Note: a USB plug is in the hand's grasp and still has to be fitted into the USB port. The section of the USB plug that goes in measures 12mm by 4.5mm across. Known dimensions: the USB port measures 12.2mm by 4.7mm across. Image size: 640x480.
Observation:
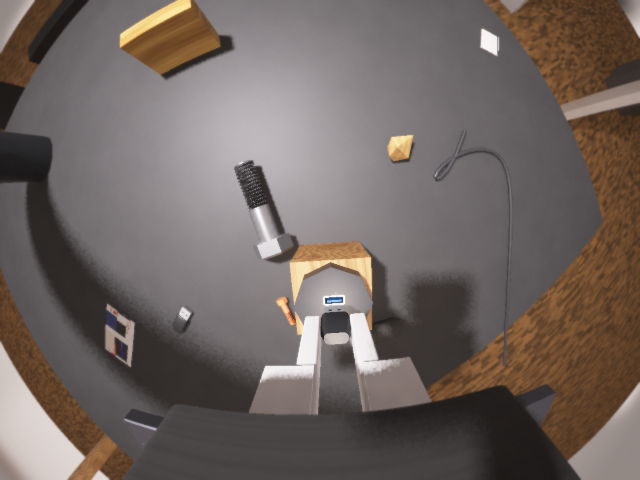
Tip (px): (334, 309)
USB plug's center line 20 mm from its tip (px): (335, 324)
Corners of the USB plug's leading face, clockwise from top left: (324, 306), (344, 305), (344, 312), (324, 313)
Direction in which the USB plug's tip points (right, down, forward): [0.03, -0.17, 0.98]
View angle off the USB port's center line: 22 degrees
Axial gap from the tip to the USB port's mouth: 15.1 mm
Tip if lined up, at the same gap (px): (334, 309)
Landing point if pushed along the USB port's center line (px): (334, 300)
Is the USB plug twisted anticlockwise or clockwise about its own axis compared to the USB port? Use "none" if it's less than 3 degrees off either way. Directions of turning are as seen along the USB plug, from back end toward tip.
none
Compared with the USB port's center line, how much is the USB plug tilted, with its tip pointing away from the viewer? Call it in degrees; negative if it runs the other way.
0
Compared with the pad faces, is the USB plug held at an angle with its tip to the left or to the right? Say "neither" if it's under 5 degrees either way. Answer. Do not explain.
neither
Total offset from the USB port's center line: 0.1 mm
